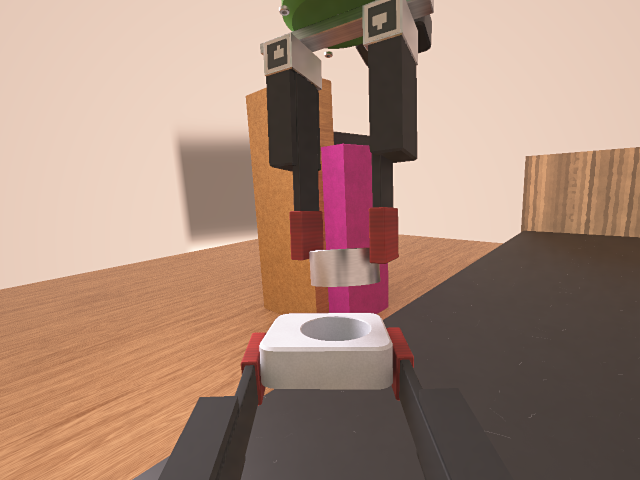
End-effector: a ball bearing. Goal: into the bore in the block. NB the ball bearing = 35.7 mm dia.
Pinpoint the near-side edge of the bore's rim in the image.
[335, 340]

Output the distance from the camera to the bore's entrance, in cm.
17.0 cm

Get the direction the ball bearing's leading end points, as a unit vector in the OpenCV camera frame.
[0.06, 1.00, -0.05]

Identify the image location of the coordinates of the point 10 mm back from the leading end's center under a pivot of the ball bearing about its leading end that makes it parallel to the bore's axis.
[345, 263]

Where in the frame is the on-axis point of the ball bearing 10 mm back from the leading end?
[344, 263]

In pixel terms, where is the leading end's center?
[345, 282]

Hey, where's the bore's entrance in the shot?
[335, 327]

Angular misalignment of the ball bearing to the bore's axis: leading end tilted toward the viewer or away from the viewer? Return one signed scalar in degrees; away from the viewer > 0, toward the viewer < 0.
-6.1

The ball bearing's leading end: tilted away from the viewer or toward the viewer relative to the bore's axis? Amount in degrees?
6.1 degrees toward

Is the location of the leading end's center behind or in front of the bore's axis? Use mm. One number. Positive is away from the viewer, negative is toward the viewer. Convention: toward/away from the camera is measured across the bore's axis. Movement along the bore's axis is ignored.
0

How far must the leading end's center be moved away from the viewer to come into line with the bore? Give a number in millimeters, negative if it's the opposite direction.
0

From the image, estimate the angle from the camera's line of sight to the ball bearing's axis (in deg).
84.4

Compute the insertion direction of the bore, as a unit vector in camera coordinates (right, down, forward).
[0.03, 1.00, 0.06]

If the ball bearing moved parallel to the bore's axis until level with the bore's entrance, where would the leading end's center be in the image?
[346, 327]
